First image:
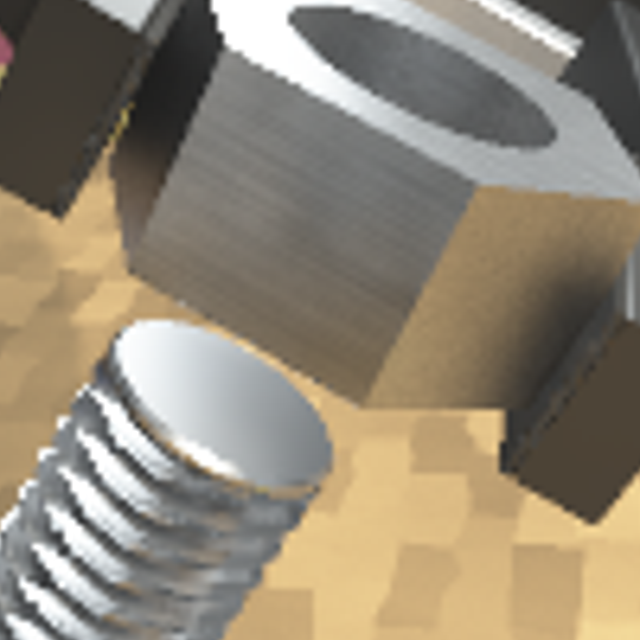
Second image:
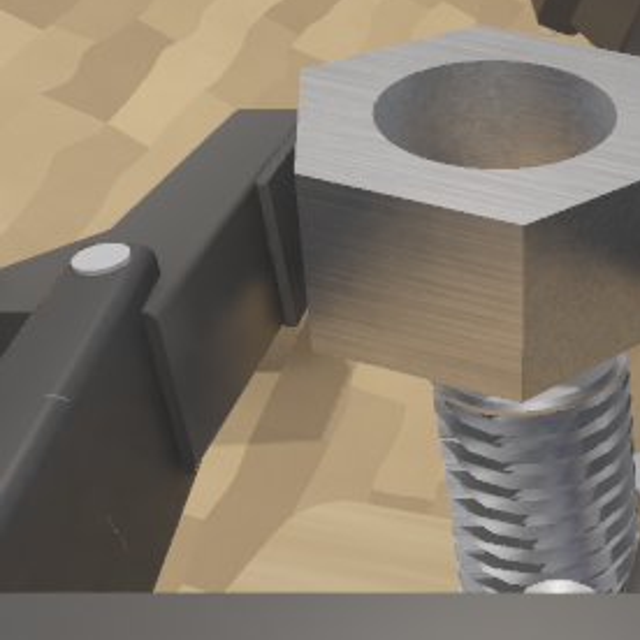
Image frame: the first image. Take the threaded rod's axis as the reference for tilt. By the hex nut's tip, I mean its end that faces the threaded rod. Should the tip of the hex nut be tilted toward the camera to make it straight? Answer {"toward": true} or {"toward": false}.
{"toward": false}

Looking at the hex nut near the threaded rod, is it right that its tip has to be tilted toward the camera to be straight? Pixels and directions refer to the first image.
No

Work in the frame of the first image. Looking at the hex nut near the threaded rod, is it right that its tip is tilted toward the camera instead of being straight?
Yes

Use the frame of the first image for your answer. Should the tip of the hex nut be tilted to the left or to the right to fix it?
The tip should be tilted to the left.

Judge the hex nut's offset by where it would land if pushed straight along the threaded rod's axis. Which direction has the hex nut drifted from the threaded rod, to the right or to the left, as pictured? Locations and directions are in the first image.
It has drifted to the right.

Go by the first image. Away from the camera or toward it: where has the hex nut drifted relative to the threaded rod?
Away from it

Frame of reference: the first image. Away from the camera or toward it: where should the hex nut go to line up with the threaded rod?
Toward it

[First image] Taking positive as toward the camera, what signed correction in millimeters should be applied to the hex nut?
+4 mm
